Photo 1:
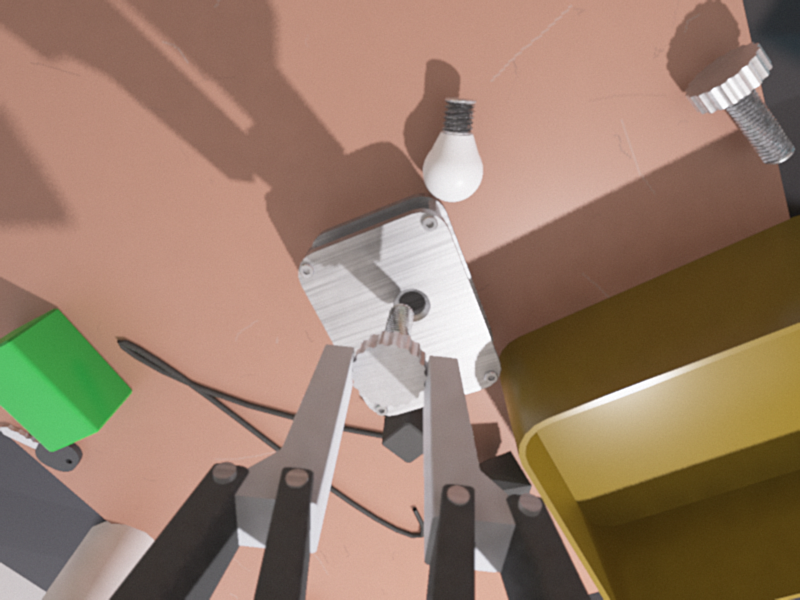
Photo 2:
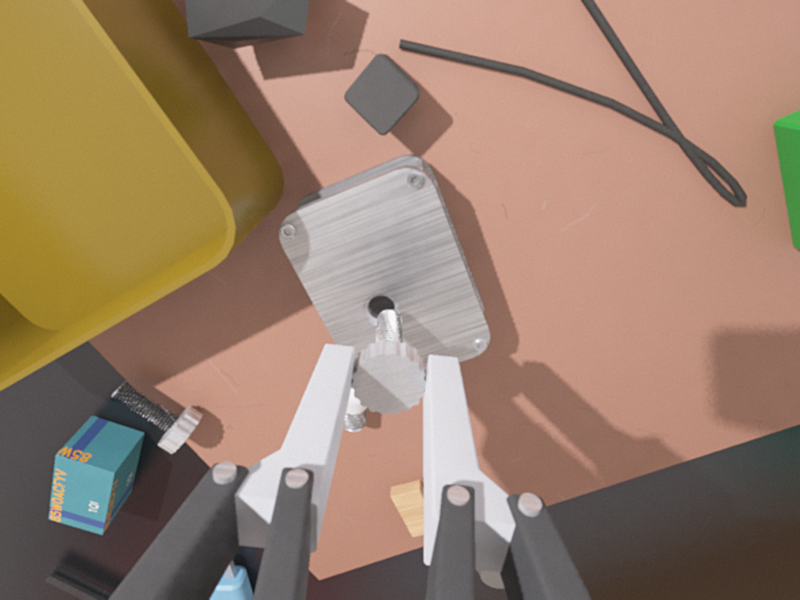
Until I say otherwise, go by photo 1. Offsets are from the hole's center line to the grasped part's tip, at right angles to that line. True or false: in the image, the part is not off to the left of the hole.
False
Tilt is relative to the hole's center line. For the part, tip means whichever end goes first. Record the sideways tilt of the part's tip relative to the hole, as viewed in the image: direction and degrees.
Right, 3°
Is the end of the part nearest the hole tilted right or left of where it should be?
right
